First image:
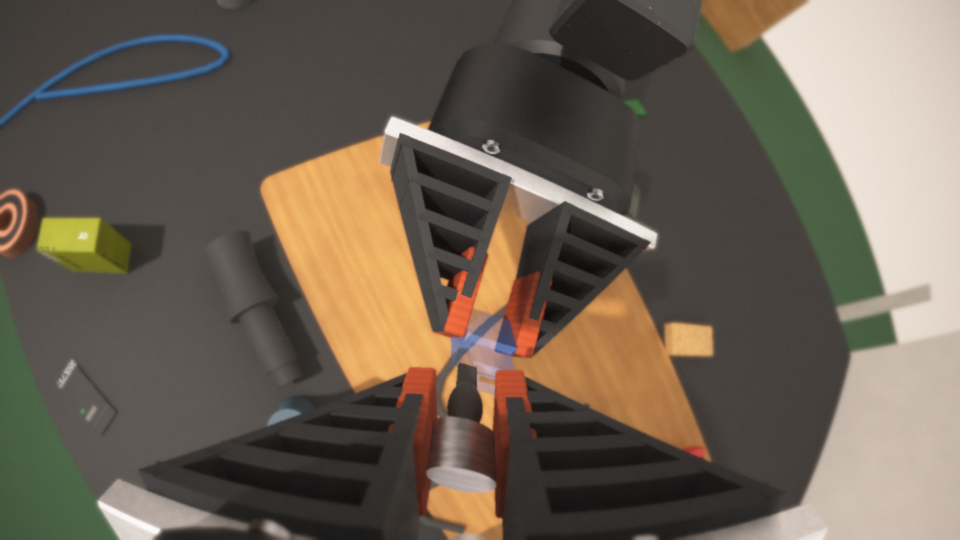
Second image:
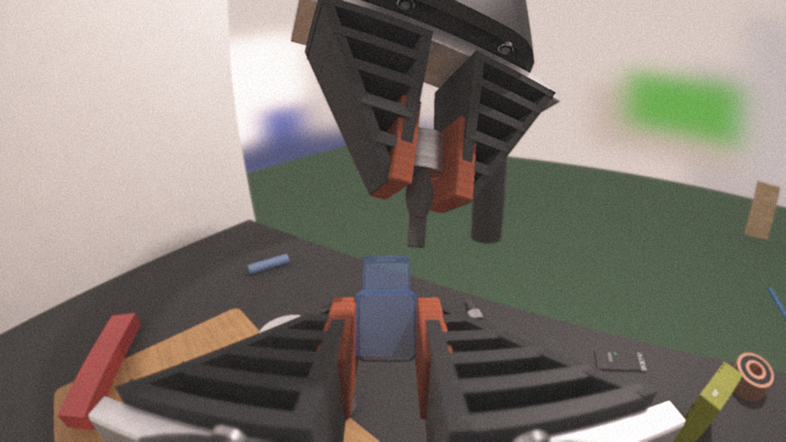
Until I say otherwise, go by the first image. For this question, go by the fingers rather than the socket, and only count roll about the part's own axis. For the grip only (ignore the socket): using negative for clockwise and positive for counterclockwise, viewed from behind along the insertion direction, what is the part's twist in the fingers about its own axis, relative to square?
-17.8°
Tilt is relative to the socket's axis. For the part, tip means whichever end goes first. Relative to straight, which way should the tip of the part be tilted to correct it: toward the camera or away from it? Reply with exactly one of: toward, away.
toward
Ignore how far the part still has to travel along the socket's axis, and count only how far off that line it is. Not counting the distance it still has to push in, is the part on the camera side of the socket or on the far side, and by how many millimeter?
On the camera side, 7 mm.
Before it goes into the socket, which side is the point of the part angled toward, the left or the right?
It's angled toward the right.
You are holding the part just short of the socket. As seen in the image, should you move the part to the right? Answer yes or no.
Yes
